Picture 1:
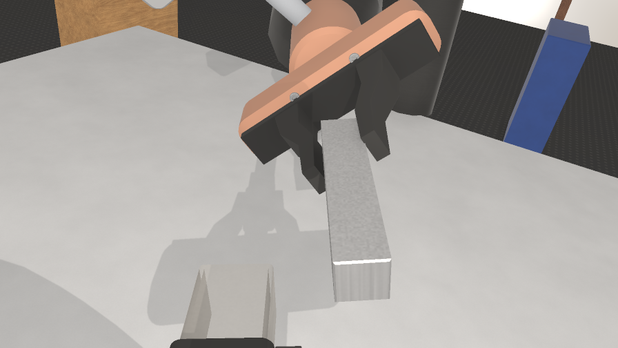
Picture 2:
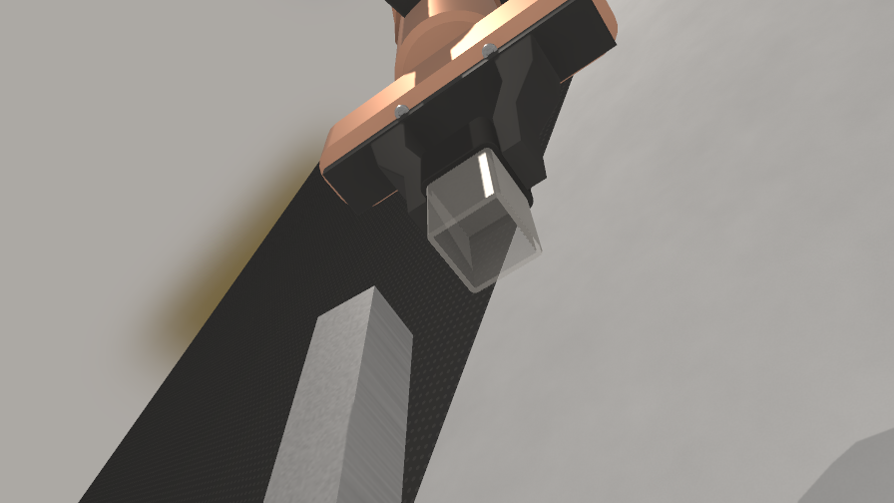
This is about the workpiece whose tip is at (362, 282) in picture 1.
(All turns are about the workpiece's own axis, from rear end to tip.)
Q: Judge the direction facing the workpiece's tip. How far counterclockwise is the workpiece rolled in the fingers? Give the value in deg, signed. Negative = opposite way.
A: -31

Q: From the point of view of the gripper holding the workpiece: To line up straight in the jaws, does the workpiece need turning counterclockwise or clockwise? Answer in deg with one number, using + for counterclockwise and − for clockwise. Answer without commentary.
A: -31
